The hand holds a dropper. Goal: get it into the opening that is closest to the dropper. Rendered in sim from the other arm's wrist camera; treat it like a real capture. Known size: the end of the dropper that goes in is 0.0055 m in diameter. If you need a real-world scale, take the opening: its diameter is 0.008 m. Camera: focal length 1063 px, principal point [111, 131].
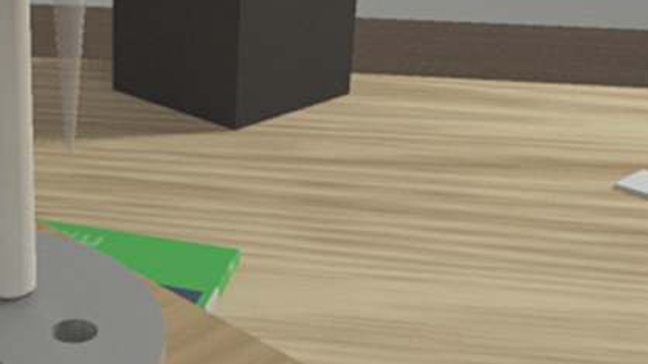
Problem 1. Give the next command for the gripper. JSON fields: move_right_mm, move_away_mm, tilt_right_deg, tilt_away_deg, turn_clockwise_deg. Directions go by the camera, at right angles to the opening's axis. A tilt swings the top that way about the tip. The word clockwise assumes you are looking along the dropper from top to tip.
{"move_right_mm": 0.4, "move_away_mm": -0.6, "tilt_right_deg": 0, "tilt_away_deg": -1, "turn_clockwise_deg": 0}
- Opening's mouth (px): [74, 331]
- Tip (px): [70, 151]
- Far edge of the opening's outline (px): [74, 319]
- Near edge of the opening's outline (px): [74, 343]
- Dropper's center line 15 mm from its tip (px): [69, 59]
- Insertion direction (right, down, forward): [0.00, 0.94, 0.33]
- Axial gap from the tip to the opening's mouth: 31.8 mm
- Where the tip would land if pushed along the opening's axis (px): [72, 329]
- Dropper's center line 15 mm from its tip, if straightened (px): [68, 59]
